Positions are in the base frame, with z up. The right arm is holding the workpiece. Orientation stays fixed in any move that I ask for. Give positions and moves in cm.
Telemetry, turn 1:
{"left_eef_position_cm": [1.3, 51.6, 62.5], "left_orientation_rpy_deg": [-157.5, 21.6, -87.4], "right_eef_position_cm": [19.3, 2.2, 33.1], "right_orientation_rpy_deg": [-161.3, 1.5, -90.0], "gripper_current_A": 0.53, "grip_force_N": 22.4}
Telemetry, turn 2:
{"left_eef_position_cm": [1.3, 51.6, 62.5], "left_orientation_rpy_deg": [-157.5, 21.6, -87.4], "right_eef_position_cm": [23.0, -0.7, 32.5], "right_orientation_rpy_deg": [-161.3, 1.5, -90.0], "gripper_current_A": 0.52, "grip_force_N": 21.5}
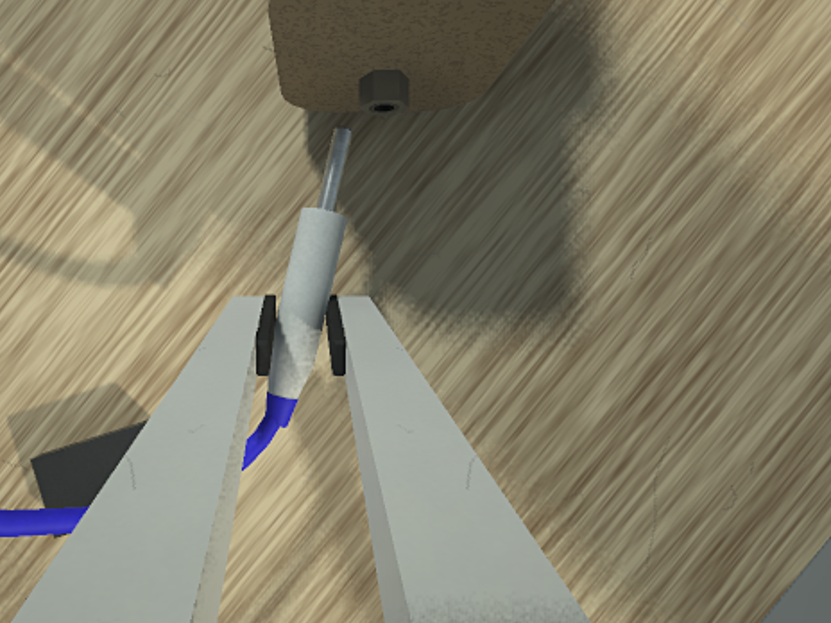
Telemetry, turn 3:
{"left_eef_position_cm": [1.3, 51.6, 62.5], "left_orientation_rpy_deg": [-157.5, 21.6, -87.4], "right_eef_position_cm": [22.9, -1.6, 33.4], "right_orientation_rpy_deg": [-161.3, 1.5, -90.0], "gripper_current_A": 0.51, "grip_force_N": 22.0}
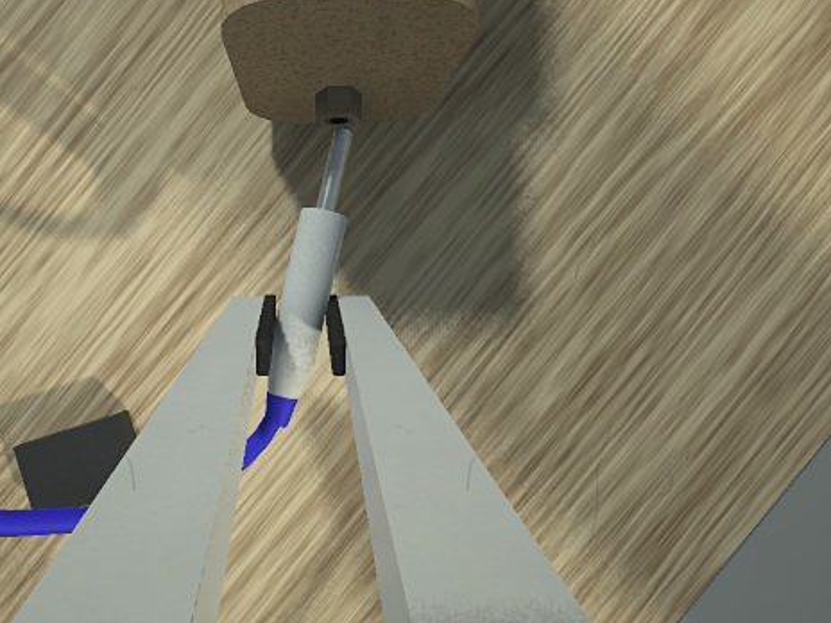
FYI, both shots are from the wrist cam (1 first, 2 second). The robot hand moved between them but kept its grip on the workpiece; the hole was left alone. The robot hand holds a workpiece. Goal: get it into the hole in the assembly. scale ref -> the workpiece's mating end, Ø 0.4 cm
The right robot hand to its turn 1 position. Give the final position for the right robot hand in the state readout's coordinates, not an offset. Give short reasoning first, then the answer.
Now at [22.9, -1.6, 33.4]
Move by [-3.6, 3.8, -0.3]
x: 22.9 - 3.6 = 19.3
y: -1.6 + 3.8 = 2.2
z: 33.4 - 0.3 = 33.1
=> [19.3, 2.2, 33.1]
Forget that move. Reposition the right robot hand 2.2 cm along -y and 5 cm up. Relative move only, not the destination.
[0.0, -2.2, 5.0]
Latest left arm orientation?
[-157.5, 21.6, -87.4]
